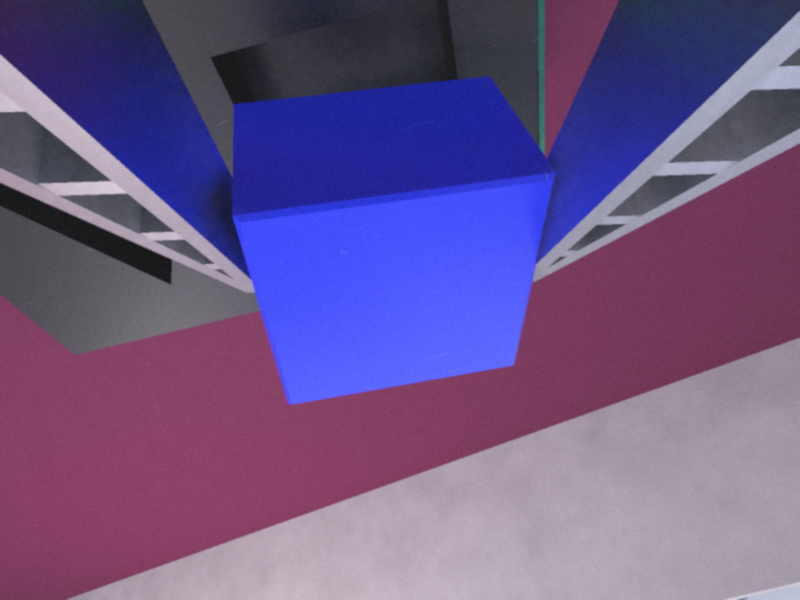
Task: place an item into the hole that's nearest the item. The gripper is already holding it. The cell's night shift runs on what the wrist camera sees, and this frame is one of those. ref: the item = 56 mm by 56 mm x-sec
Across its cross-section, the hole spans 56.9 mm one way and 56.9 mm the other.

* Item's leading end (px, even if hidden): (371, 194)
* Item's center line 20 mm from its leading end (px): (385, 244)
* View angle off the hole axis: 33.2°
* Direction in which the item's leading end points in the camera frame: [-0.20, -0.71, 0.68]
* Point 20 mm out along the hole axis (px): (365, 174)
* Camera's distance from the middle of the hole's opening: 15.8 cm
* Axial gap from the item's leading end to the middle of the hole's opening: 21.6 mm
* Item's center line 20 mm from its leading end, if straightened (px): (380, 249)
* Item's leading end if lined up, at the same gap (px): (365, 178)
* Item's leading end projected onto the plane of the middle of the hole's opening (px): (363, 144)
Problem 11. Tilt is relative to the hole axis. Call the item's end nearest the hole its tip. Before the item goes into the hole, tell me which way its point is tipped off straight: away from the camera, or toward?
Away
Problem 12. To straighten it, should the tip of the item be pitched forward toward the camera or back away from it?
The tip should be pitched forward toward the camera.
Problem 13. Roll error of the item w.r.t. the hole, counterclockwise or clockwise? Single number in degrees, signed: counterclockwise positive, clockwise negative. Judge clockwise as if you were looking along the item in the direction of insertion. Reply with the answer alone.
-11.3
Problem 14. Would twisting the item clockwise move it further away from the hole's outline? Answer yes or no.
Yes
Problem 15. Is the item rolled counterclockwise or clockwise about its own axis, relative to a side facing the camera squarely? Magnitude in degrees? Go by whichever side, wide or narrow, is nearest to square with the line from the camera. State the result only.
9.7° clockwise
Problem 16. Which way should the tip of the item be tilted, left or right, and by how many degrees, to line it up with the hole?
Right, 3.9 degrees
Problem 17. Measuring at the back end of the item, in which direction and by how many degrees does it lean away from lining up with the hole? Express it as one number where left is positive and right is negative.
-3.9°
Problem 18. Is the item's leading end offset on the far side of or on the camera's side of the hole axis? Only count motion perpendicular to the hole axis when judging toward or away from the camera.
Far side
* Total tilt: 5.3°
